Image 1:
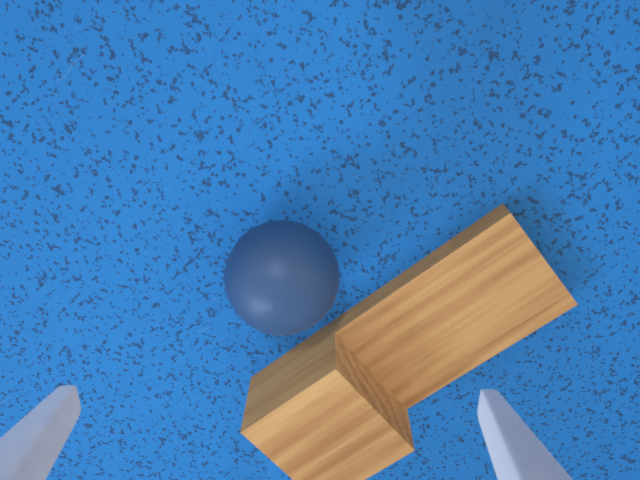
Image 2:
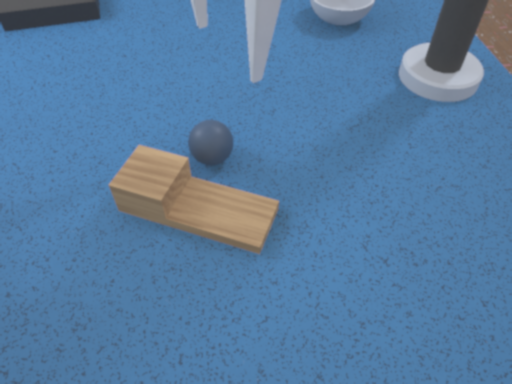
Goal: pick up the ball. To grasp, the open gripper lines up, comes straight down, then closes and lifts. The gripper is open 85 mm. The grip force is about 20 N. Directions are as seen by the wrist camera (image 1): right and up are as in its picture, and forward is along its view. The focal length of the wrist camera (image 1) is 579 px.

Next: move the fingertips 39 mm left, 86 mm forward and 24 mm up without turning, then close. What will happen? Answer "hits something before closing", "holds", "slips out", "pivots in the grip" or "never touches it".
hits something before closing

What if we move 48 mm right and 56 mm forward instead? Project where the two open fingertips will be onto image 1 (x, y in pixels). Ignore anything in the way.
(308, 348) and (585, 351)

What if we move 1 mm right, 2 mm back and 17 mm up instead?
(79, 317) and (485, 320)

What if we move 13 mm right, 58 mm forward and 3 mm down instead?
(198, 356) and (471, 359)
